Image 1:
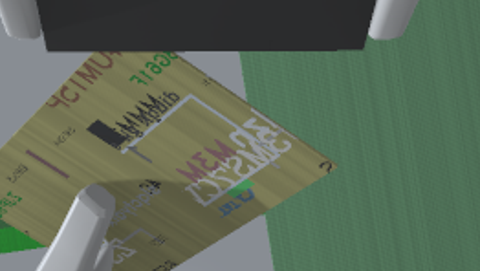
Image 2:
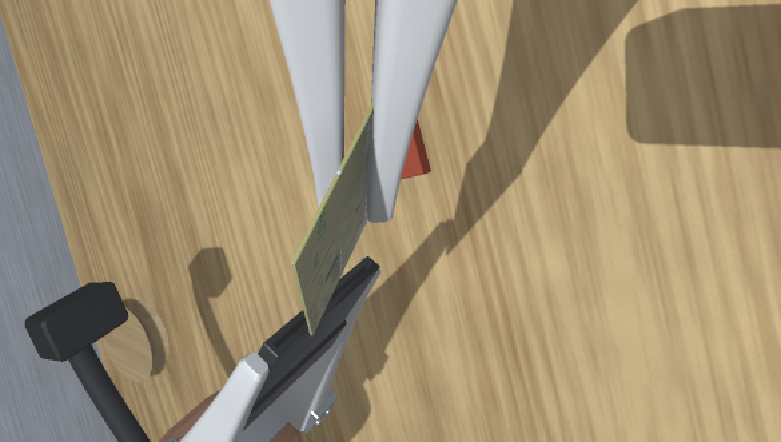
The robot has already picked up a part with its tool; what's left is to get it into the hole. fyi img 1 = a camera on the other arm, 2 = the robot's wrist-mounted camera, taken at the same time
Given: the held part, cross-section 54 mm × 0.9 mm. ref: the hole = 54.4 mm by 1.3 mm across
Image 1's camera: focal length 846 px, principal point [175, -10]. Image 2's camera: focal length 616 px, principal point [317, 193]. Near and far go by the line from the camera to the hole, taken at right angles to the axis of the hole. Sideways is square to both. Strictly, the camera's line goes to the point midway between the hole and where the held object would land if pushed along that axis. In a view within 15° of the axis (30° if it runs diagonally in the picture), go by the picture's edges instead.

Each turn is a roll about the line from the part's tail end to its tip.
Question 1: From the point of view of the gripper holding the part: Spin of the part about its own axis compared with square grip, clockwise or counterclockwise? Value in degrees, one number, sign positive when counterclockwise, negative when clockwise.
-26
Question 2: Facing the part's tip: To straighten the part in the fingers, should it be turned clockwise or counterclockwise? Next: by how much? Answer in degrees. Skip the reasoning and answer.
Clockwise, 26°
